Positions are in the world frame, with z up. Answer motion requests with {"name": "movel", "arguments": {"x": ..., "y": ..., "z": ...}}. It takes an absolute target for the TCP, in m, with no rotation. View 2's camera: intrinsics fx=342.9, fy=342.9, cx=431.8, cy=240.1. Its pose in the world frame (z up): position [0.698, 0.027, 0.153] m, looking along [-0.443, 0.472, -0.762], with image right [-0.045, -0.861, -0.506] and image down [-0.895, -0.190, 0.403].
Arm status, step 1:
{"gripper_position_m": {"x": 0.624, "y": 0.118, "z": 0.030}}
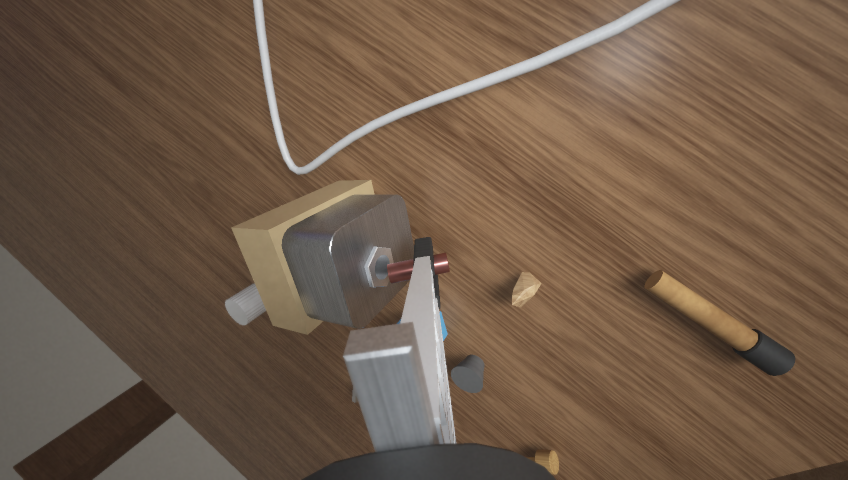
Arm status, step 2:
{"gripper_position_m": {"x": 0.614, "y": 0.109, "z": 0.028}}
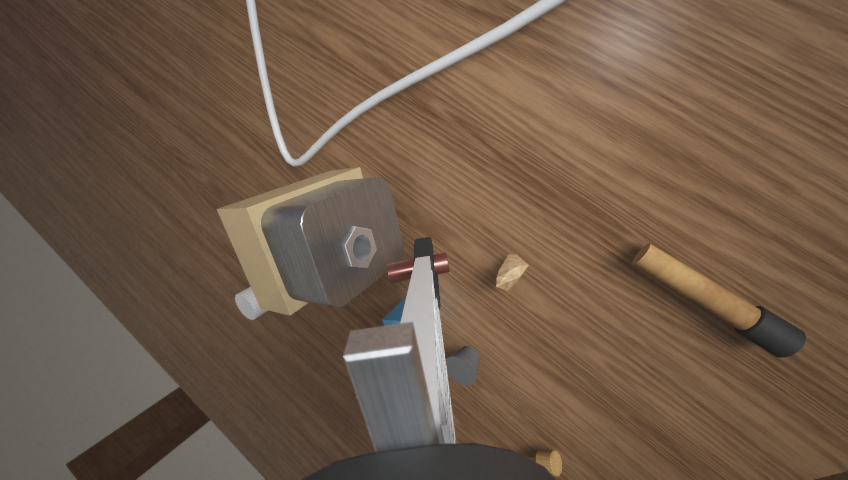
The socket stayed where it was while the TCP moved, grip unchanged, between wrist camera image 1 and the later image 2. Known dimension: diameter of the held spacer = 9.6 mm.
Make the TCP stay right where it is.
{"name": "movel", "arguments": {"x": 0.614, "y": 0.109, "z": 0.028}}
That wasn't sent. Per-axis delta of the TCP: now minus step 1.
{"x": -0.010, "y": -0.009, "z": -0.002}
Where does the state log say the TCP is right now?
{"x": 0.614, "y": 0.109, "z": 0.028}
